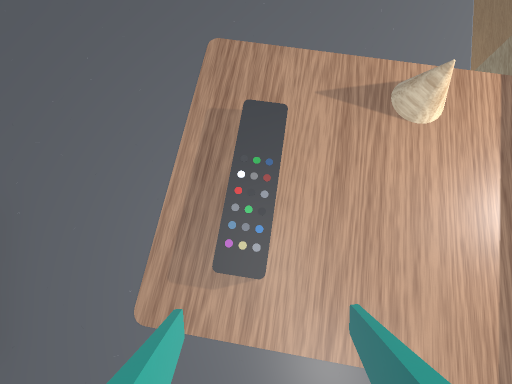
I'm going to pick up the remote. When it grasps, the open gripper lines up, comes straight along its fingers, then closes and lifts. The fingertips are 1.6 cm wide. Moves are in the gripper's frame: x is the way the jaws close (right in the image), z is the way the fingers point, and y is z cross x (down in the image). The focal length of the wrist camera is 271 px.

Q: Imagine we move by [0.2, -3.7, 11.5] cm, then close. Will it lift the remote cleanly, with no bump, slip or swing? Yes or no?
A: Yes

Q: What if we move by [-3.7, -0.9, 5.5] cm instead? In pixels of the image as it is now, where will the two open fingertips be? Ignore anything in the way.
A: [150, 264] and [270, 261]

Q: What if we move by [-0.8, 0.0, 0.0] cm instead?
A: [169, 323] and [334, 318]

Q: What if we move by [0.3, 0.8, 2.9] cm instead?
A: [200, 306] and [337, 302]

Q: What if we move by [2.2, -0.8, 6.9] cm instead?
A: [235, 257] and [347, 254]

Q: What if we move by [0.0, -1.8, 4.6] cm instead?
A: [199, 256] and [326, 252]

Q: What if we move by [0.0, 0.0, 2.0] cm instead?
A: [191, 302] and [337, 298]
